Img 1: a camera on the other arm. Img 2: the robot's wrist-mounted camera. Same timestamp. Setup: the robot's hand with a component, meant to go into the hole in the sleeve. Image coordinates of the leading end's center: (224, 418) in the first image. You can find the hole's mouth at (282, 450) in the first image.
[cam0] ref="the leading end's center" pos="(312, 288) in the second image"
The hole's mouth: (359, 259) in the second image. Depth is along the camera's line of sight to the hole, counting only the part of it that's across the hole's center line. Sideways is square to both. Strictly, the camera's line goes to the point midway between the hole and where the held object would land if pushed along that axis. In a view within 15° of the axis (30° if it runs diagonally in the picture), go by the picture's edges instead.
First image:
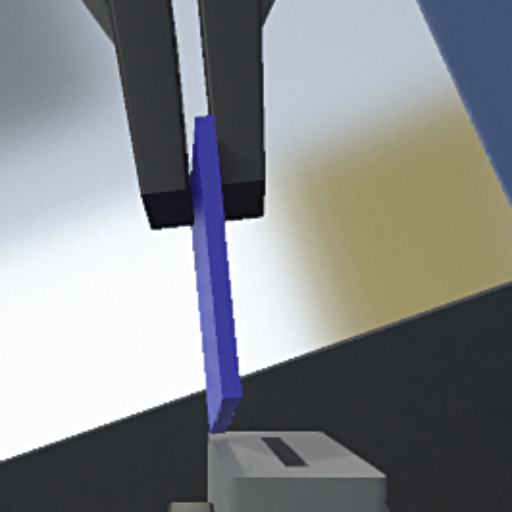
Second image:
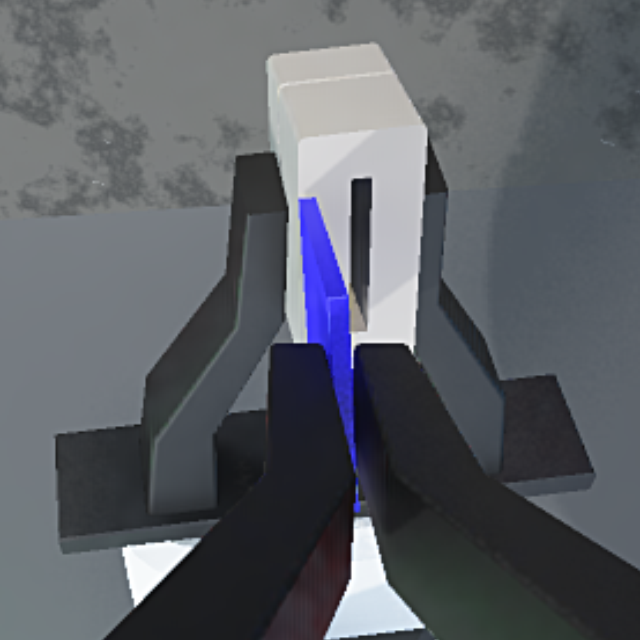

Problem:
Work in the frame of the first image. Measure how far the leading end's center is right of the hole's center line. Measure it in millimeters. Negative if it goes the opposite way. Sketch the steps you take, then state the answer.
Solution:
Leading end at (224, 418), hole at (282, 450)
Gap along the axis ≈ 3.9 mm
Pushed straight in, it lands at (224, 451)
Its miss has a component of 58.2 px left
Scale that way ≈ 8.5 px/mm
Offset = 58.2 / 8.5 = 6.8 mm
Answer: -6.8
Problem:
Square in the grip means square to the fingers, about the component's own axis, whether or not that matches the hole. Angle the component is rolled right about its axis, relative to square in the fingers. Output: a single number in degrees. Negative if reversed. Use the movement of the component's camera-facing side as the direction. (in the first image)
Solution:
5
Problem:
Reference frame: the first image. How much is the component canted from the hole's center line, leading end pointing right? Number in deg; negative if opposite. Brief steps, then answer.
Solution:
Leading end at (224, 418)
30 mm back along its center line: (201, 178)
If it were straight, that would be at (226, 156)
The difference has a component of 28.6 px left
At about 8.49 px/mm, that's 28.6 / 8.49 = 3.4 mm
Its rear end leans asin(3.4 / 30) = 7° that way, so its leading end points right
Answer: 7
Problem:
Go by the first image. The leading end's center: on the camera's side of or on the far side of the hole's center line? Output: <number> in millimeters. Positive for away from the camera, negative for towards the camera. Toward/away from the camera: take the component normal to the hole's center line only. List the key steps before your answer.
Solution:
The first image: leading end at (224, 418), hole at (282, 450)
The second image: leading end at (312, 288), hole at (359, 259)
Let g be the gap along the axis, d the offset away from the first image's camera, and s the offset to the right in the first image
s ≈ -6.8 mm
In the first image it looks 3.6 mm out along the axis: 0.99 g + 0.14 d = 3.6
In the second image it looks 1.3 mm out along the axis: 0.62 g - 0.72 d + 0.32 s = 1.3
Solving: g = 3.9 mm, d = -1.5 mm
Answer: -1.5
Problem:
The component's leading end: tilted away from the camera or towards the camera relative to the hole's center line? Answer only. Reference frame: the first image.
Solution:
towards
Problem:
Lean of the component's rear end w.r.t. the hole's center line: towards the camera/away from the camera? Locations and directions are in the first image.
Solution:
away
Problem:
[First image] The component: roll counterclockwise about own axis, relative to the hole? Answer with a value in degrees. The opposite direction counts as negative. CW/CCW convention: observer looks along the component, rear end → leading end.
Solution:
1
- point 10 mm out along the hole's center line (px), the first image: (283, 366)
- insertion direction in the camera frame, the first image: [0.00, 0.99, 0.12]
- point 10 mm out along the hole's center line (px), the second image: (378, 306)
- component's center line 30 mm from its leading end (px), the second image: (341, 399)
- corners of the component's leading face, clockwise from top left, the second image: (298, 198), (315, 196), (325, 372), (309, 373)
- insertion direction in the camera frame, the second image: [-0.08, -0.58, 0.81]
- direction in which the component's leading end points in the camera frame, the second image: [0.03, -0.35, 0.94]
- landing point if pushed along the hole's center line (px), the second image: (306, 270)
